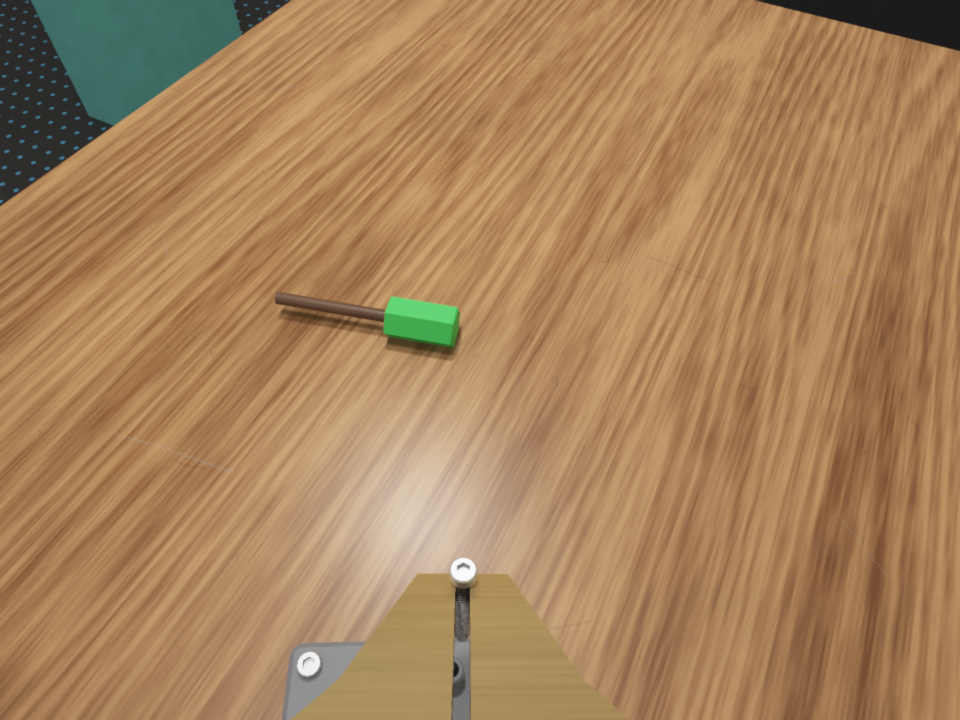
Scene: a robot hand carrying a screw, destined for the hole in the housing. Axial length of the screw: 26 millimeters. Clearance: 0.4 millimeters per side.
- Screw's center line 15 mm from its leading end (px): x=462, y=599
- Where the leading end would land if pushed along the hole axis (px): x=461, y=672
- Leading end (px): x=461, y=634
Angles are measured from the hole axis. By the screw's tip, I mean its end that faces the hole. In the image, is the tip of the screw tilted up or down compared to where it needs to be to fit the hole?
down
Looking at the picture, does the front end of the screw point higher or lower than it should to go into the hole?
lower
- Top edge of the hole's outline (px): x=451, y=660
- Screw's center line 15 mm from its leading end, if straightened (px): x=461, y=612
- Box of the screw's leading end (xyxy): [454, 627, 469, 642]
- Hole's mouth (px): x=451, y=669
